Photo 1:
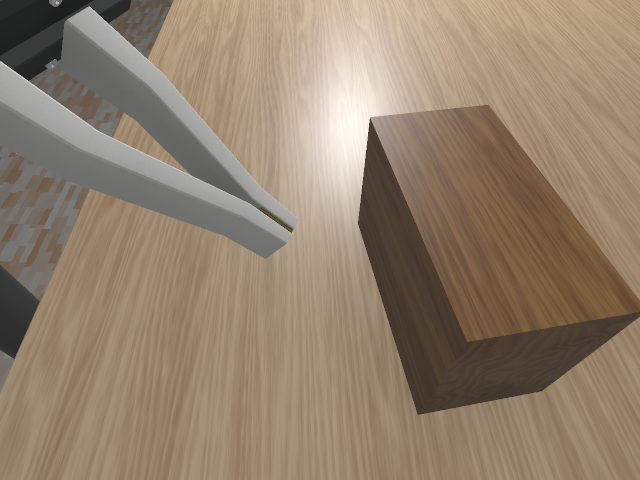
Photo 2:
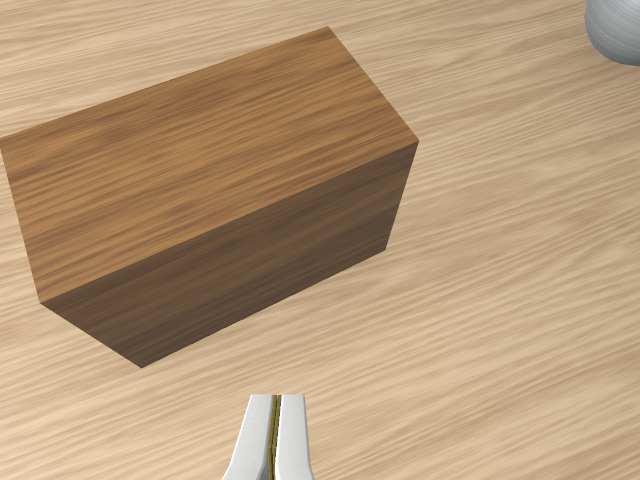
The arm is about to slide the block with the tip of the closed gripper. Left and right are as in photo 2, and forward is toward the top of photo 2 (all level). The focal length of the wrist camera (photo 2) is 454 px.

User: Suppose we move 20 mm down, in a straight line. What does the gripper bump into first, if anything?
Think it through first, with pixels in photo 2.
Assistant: Path of the gripper's tip: (278, 420) to (283, 427)
Height above the table: 43 mm to 23 mm
Nothing is in the way.
Answer: Nothing
